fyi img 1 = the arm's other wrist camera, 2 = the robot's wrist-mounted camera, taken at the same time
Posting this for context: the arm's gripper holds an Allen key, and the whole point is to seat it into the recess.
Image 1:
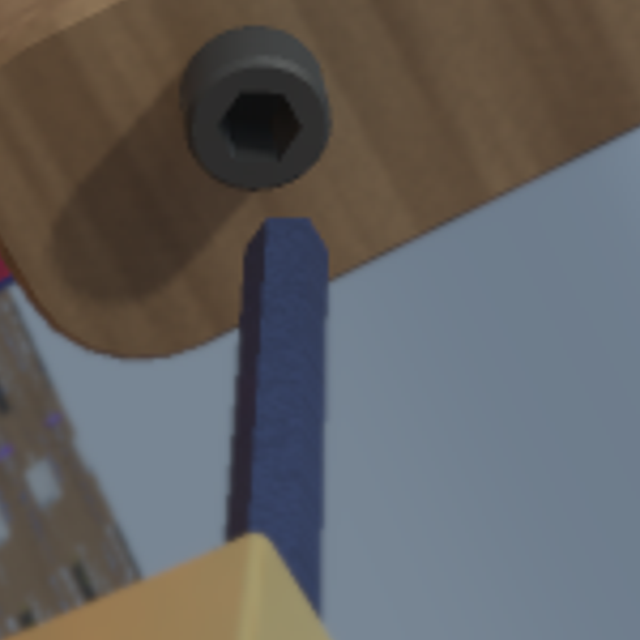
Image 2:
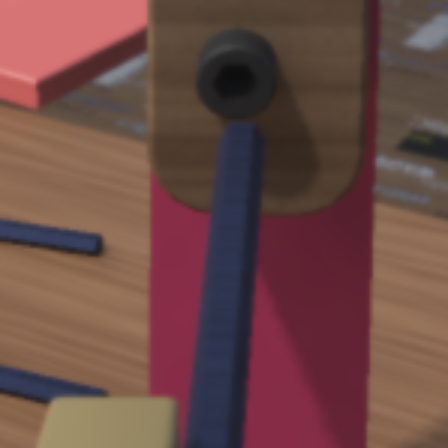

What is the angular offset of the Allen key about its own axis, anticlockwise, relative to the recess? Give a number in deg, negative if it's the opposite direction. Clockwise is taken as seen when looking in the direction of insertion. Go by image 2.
1
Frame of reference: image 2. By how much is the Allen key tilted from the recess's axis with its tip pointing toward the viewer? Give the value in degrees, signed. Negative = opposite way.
8
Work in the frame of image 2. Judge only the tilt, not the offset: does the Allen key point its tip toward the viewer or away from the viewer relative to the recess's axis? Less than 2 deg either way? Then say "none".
toward
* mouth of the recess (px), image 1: (259, 127)
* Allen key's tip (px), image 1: (286, 246)
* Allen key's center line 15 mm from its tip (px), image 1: (279, 418)
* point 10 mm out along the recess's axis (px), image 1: (277, 212)
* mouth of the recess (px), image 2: (235, 84)
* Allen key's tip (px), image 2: (242, 138)
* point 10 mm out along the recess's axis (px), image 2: (230, 128)
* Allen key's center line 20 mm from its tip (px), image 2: (229, 277)
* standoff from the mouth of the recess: 11.5 mm
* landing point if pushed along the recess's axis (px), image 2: (248, 86)
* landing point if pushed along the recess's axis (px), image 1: (265, 146)
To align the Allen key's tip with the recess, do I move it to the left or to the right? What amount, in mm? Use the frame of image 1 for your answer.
left, 0.1 mm
